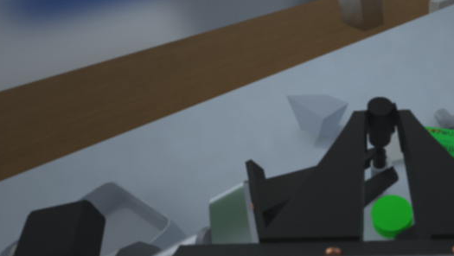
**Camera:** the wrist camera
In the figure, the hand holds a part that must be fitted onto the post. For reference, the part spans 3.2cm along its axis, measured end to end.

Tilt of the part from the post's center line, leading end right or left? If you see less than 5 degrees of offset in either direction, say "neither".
neither

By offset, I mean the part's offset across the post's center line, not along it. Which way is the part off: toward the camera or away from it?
Toward the camera, 2.3 mm.

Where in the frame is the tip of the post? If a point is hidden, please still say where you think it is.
[379, 143]

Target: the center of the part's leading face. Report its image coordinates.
[379, 138]

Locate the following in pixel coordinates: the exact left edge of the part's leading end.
[368, 138]

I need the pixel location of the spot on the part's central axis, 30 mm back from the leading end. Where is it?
[380, 107]

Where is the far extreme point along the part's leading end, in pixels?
[379, 130]

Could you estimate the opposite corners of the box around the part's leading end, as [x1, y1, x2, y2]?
[368, 130, 390, 148]

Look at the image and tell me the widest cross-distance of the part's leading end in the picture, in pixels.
23 px

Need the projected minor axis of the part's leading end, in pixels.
18 px

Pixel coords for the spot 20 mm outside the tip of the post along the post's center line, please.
[379, 124]

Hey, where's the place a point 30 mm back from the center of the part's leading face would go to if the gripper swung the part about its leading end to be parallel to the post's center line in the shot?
[380, 107]

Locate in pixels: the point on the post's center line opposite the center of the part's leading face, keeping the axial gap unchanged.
[379, 136]

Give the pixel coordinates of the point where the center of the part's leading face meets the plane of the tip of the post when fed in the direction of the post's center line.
[379, 146]
